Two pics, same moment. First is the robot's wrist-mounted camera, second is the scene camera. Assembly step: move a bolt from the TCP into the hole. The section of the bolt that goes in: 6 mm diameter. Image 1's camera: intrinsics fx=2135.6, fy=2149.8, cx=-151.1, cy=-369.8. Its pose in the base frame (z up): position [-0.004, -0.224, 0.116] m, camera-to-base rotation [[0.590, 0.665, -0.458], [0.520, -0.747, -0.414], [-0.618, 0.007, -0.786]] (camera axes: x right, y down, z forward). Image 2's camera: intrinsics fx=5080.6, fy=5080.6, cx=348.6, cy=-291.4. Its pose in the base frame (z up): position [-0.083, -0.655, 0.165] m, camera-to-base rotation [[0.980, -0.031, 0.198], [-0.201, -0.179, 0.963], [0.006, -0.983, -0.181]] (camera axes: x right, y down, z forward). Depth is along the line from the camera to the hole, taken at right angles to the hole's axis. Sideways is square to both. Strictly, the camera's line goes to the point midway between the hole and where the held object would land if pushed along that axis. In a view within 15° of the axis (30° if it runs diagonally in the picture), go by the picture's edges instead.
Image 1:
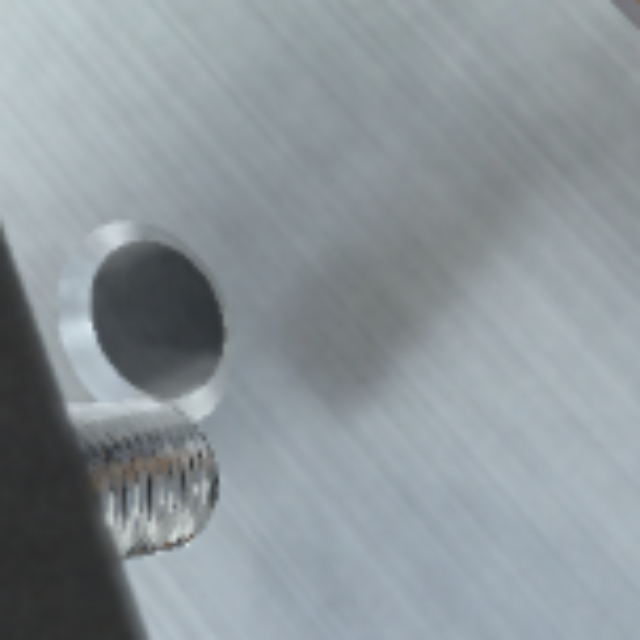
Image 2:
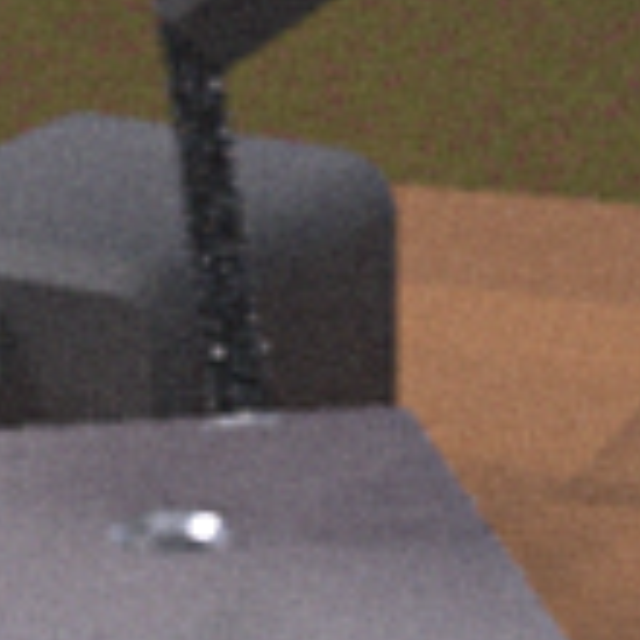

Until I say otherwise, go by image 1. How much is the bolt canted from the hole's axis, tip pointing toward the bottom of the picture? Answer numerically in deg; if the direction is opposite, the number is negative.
9

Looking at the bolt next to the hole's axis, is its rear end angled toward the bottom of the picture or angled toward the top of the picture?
Up

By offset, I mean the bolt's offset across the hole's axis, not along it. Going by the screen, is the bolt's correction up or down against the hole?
The correction is up on the screen.

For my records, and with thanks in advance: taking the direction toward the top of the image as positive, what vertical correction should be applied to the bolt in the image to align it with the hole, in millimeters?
+5.6 mm

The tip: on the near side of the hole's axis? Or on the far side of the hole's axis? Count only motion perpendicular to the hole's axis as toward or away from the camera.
Near side

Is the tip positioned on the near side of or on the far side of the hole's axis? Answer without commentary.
Near side

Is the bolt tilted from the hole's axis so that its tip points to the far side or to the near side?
Far side

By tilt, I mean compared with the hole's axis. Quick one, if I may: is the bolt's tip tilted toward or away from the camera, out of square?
Away
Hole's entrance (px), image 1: [143, 325]
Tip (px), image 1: [155, 475]
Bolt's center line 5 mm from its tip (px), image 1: [113, 480]
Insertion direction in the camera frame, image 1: [0.62, -0.01, 0.79]
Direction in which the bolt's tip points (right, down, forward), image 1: [0.46, 0.29, 0.84]
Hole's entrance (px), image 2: [168, 533]
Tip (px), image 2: [241, 424]
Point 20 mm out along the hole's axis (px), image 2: [168, 286]
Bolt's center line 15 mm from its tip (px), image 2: [216, 233]
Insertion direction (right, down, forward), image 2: [-0.01, 0.98, 0.18]
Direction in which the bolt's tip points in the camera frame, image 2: [0.14, 0.98, -0.13]
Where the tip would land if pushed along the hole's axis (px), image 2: [241, 523]
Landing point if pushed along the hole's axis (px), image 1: [246, 418]

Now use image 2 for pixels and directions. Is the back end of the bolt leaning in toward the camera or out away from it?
away

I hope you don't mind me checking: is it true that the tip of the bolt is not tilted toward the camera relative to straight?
No
